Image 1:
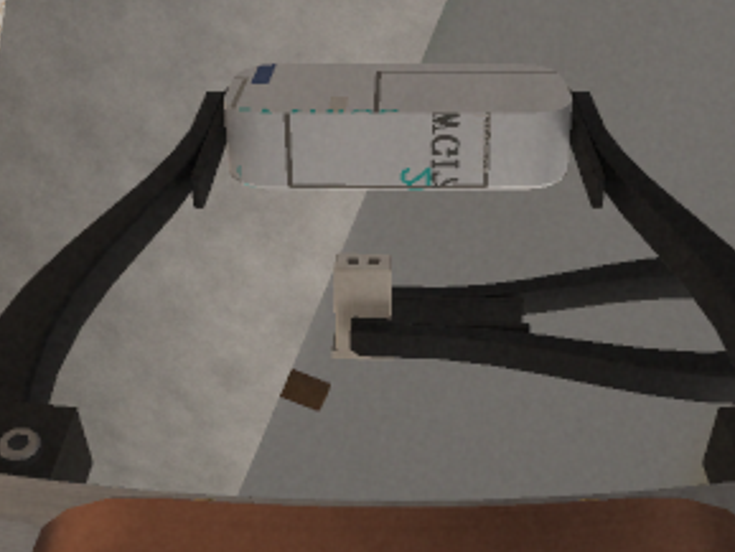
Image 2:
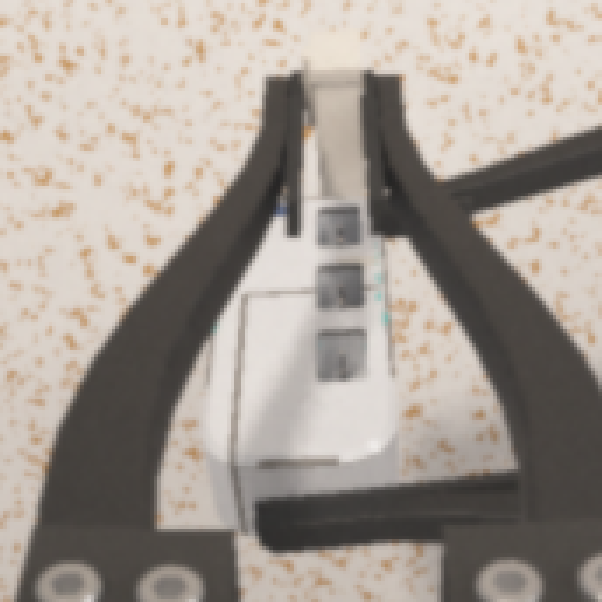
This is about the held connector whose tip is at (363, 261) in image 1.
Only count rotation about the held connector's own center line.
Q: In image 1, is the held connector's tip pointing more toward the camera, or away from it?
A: toward

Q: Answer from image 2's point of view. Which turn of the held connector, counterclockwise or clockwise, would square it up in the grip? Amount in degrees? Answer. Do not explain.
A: 0°
